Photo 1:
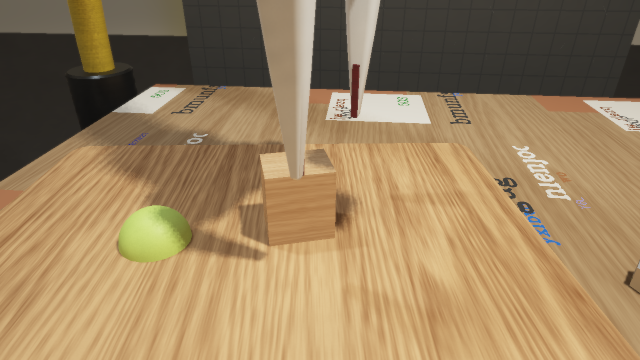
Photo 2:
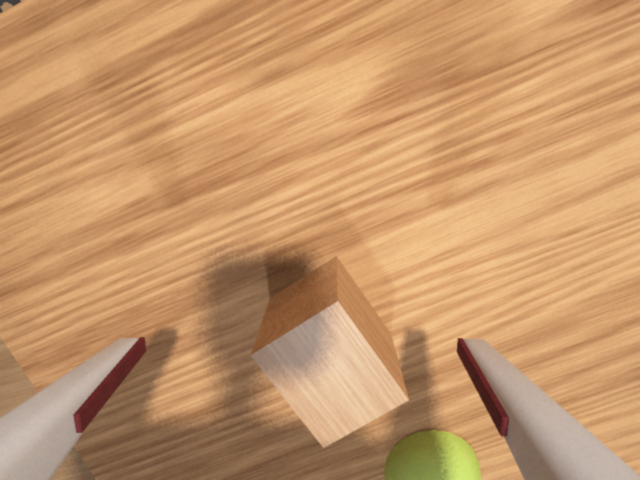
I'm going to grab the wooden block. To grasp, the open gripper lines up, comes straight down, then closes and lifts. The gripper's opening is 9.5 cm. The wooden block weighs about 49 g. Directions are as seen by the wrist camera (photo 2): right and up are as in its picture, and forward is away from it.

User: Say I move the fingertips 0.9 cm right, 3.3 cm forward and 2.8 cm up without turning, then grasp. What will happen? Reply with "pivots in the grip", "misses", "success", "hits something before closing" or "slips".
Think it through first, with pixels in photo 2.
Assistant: Open fingertips: [203, 249] and [456, 248]
Their height above the table: 2.6 cm
Way in: clear.
Between the pads: nothing. They close 0.8 cm to the side of it.
Answer: misses

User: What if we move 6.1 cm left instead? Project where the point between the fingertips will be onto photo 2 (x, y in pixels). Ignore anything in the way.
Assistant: [100, 344]

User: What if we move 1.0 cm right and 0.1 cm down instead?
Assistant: [331, 348]

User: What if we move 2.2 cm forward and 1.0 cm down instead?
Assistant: [302, 357]

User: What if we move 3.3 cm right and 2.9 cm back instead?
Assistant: [430, 371]

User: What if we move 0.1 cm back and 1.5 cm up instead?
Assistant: [299, 295]

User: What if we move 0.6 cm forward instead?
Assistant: [300, 340]

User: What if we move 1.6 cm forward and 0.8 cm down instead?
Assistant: [302, 356]
